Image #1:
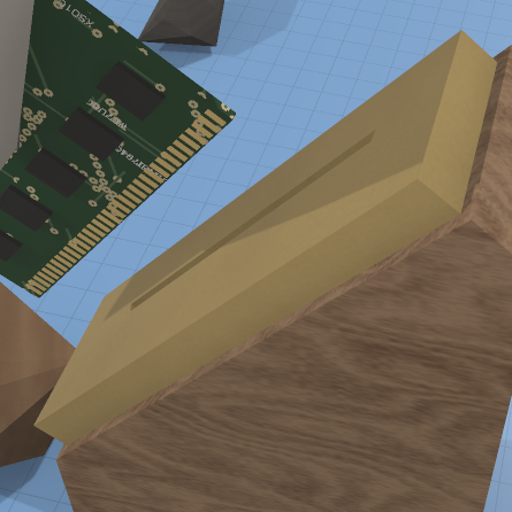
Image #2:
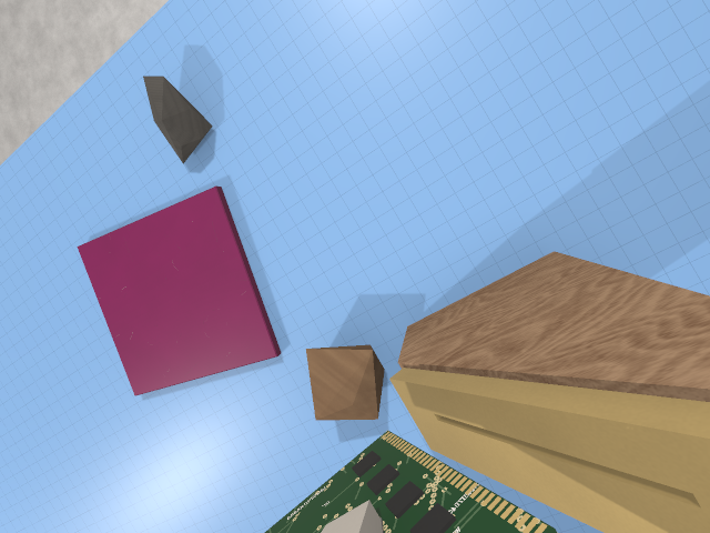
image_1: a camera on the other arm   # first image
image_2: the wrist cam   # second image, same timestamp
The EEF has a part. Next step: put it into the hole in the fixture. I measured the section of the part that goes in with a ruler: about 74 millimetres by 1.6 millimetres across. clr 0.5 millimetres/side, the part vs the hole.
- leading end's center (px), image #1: (125,217)
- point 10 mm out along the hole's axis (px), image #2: (492,470)
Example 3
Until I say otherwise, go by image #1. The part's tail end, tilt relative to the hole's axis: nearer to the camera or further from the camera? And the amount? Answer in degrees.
further, 2°
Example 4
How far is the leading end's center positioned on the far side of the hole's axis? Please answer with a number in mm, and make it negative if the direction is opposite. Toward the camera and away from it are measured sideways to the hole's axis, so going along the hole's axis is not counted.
+12
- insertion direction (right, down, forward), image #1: [0.72, 0.60, 0.35]
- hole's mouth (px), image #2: (517,443)
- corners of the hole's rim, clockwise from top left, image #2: (434,413), (688,492), (697,506), (438,420)
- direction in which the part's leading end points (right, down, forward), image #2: [0.80, -0.47, 0.37]
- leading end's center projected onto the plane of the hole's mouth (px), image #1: (191,263)
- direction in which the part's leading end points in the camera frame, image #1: [0.75, 0.58, 0.32]
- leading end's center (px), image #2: (444,464)
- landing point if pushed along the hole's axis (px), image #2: (478,429)
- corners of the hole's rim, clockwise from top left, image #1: (132,302), (373,131), (368,142), (127,313)
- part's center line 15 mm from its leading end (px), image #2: (403,503)
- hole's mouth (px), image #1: (235,233)
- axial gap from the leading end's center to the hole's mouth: 15 mm
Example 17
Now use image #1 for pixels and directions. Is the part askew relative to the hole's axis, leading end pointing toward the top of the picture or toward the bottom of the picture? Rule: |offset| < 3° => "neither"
neither
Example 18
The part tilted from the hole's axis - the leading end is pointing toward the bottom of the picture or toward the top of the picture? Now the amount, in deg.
up, 1°
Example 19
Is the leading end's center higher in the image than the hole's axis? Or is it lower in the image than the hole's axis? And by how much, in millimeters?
lower, 9 mm
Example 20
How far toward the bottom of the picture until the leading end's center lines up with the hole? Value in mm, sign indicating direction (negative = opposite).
-9
